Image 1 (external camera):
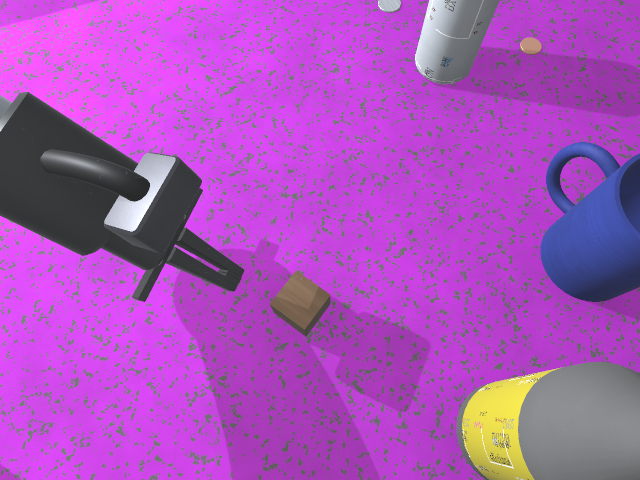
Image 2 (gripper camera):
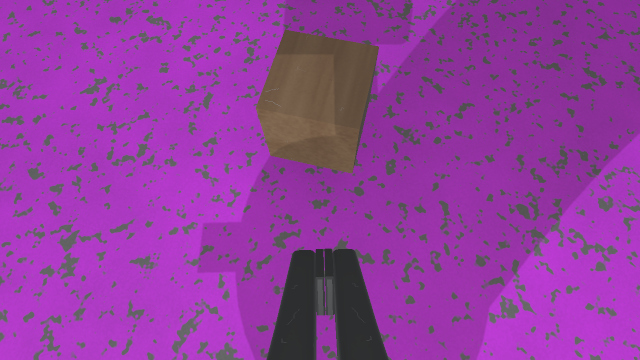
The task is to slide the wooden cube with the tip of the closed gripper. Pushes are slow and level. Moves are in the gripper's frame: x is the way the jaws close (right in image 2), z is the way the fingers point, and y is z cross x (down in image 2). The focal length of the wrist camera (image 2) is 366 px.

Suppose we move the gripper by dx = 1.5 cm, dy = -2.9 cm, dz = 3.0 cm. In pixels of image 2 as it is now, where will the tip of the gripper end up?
(363, 142)

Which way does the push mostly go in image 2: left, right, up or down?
up

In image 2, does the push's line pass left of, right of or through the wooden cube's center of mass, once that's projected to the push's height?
Right of it

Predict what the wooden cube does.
It slides, and turns counterclockwise by about 20° (seen from above).
